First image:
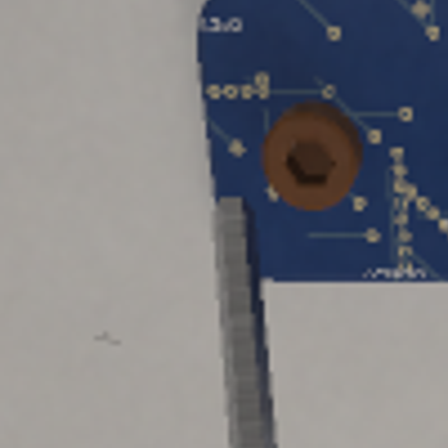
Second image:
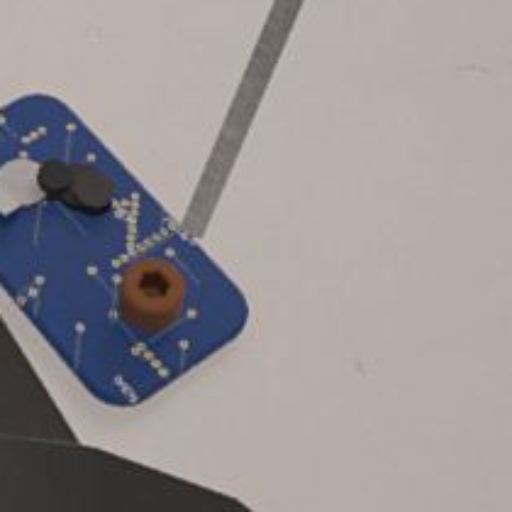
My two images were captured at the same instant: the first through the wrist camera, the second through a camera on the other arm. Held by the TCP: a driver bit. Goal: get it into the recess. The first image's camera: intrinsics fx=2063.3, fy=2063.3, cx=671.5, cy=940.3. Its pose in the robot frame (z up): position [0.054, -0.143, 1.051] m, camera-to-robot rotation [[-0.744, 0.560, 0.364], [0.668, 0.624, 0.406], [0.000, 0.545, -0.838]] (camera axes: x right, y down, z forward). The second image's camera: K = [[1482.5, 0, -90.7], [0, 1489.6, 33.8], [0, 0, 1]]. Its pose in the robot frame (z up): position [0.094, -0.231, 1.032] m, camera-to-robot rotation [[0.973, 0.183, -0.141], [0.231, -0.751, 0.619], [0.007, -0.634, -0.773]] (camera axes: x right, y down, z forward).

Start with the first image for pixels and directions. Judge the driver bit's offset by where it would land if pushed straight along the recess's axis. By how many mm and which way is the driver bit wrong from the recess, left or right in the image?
3.2 mm left
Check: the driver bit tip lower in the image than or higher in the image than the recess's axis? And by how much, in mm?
0.2 mm higher
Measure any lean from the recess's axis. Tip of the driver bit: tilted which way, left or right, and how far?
10° to the left
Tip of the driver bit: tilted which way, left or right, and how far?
10° to the left
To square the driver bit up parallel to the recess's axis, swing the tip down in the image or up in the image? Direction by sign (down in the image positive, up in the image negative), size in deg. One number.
24
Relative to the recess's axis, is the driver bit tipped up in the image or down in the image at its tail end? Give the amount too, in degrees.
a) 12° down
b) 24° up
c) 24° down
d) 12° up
c
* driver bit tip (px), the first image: [233, 210]
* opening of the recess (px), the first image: [308, 162]
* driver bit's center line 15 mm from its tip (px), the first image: [244, 344]
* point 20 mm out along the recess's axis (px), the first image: [268, 223]
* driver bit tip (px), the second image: [191, 231]
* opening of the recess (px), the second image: [154, 284]
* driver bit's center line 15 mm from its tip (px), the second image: [237, 121]
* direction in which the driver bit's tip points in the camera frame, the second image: [-0.25, 0.85, 0.45]
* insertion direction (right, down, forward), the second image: [-0.01, 0.63, 0.77]
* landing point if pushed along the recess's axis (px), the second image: [170, 304]
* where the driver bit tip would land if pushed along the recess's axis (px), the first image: [268, 160]
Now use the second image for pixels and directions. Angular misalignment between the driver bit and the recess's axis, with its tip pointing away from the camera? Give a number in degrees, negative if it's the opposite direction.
-26
